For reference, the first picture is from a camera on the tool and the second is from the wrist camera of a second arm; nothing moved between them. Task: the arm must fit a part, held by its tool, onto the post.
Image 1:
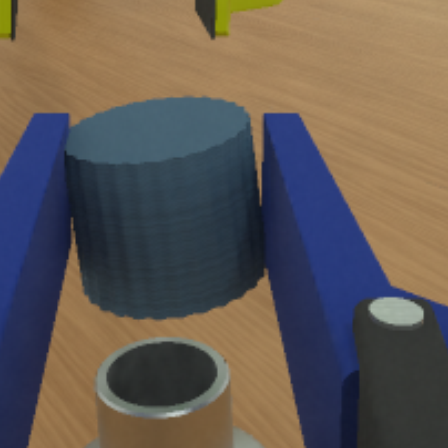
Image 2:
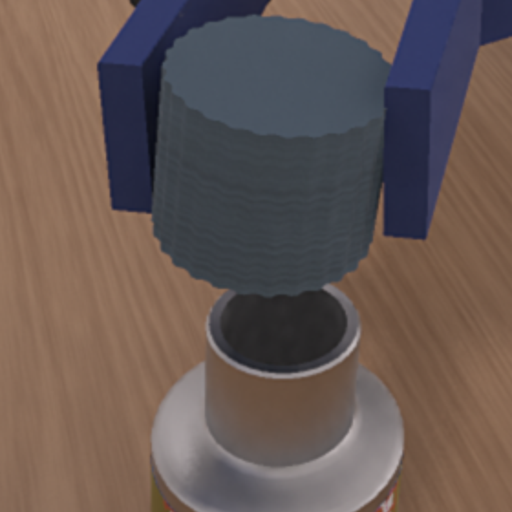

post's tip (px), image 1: [161, 372]
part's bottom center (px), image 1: [175, 269]
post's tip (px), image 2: [284, 320]
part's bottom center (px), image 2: [263, 222]
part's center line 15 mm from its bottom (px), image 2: [276, 122]
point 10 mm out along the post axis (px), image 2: [286, 260]
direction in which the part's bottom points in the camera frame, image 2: [-0.16, 0.88, 0.44]
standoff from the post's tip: 16.0 mm
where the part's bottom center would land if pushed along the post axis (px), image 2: [260, 321]
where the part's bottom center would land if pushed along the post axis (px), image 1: [181, 368]
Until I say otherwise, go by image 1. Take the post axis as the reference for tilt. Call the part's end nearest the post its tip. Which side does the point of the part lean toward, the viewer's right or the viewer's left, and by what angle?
The viewer's right, 4°
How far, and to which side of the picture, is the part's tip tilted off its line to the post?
4° to the right
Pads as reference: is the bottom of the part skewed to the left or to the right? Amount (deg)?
8° right
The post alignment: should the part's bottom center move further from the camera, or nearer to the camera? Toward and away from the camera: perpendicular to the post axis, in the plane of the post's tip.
nearer
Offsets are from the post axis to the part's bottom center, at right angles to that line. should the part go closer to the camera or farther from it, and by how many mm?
closer to the camera, 0.7 mm
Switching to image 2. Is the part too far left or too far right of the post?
left
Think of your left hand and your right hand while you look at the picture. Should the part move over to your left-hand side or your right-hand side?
It should move over to the right-hand side.
